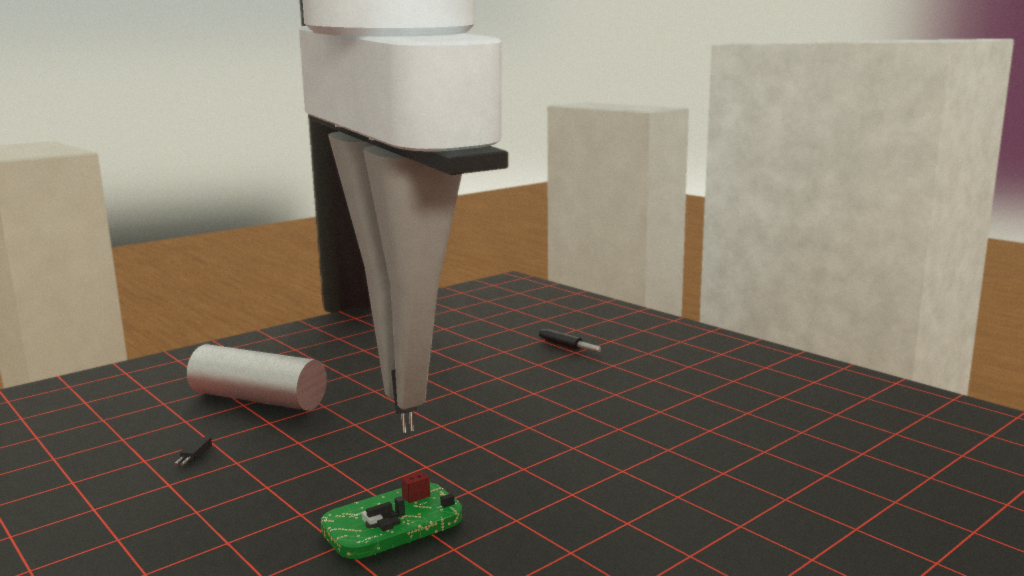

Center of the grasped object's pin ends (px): (408, 431)
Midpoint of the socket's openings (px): (415, 477)
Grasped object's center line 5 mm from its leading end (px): (407, 419)
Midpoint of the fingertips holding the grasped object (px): (405, 400)
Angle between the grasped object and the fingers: 20°
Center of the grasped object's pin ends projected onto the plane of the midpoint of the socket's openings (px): (411, 482)
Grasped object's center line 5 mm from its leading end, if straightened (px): (407, 420)
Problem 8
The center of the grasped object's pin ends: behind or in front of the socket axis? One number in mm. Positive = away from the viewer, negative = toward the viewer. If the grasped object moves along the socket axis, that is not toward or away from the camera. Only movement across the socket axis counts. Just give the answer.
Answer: -4.9
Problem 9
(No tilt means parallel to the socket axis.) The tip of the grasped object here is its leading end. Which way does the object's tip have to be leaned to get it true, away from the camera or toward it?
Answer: Away
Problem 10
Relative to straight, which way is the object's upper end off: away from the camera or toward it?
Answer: Its upper end is off away from the camera.
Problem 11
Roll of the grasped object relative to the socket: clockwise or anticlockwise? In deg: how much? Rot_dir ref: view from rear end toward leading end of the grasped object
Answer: Unclear from this view: probably between 13° clockwise and 28° anticlockwise. A closer look or another angle would help.
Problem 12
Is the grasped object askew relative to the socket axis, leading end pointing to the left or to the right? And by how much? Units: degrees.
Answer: Right, 3°
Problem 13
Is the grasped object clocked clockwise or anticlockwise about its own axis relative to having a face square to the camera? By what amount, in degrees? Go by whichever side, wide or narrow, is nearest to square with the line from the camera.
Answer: Can't tell exactly from this view: probably between 3° anticlockwise and 44° anticlockwise. I'd look again from closer, or from another side.
